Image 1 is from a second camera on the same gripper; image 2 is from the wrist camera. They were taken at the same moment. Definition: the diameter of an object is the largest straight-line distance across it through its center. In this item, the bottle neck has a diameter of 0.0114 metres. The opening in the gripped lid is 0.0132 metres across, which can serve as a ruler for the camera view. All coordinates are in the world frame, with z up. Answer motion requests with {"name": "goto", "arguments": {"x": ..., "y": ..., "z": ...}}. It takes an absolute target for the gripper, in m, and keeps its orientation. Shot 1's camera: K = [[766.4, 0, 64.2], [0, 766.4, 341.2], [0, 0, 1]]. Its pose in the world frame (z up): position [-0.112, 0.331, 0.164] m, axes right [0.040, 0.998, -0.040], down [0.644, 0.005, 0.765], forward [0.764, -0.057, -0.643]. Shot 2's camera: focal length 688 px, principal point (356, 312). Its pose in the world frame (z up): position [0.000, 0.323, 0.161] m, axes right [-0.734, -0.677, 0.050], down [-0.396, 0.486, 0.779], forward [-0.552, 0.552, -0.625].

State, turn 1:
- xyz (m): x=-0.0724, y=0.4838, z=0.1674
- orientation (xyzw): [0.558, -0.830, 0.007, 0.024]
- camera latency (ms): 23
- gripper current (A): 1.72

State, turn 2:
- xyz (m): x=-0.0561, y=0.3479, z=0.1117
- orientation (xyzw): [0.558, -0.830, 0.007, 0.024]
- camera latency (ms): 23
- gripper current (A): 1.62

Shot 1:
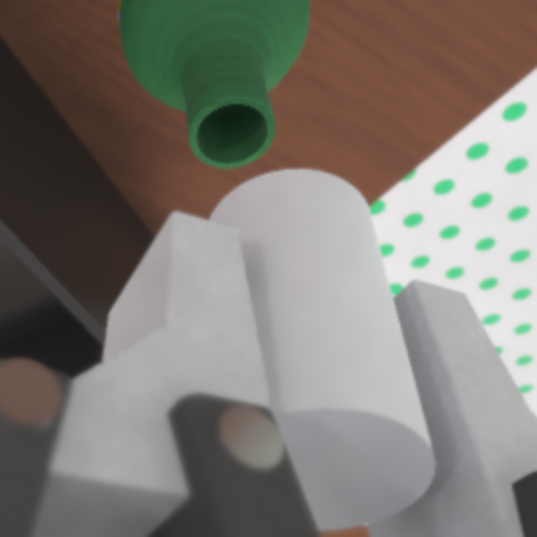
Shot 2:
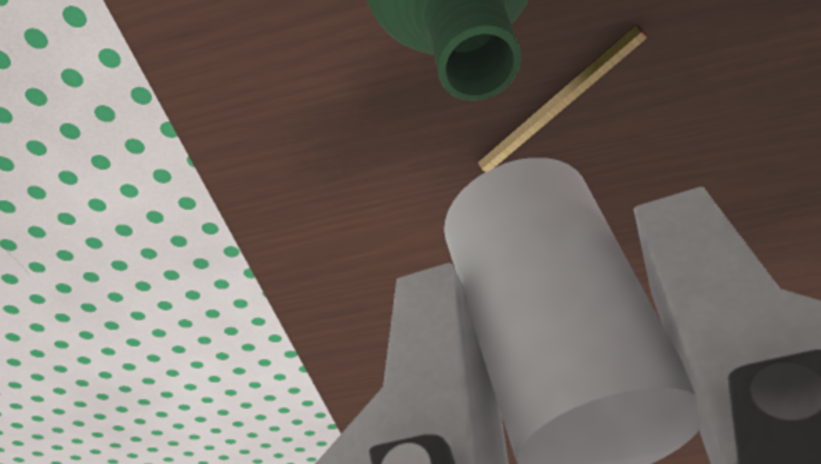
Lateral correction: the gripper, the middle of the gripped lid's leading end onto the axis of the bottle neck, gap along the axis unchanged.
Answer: {"name": "goto", "arguments": {"x": -0.0520, "y": 0.3450, "z": 0.1117}}

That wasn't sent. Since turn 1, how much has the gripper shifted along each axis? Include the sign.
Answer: x=0.0163, y=-0.1359, z=-0.0557
